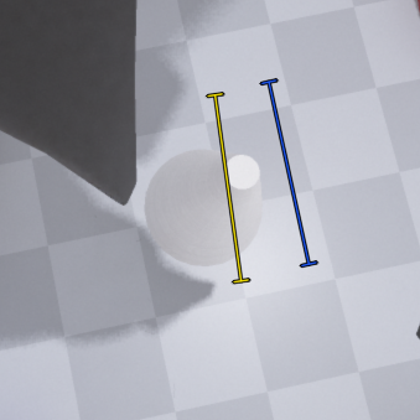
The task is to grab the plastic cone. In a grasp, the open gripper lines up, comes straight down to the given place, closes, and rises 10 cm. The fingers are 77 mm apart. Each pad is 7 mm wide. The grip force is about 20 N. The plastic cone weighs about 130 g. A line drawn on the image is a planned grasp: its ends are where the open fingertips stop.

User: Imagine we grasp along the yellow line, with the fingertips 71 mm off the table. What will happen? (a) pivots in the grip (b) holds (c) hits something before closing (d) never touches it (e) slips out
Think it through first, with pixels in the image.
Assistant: Open fingertips: (215, 95) and (241, 280)
Way in: clear.
The fingers overlap it by 29 mm from their tips.
Width at the pads: 27 mm
Once gripped, the pads press on it about 15° from head-on.
Weight: about 130 g
Center of mass: (211, 199), 1 mm horizontally from the middle of where it's gripped
The pads can hold that.
Answer: b
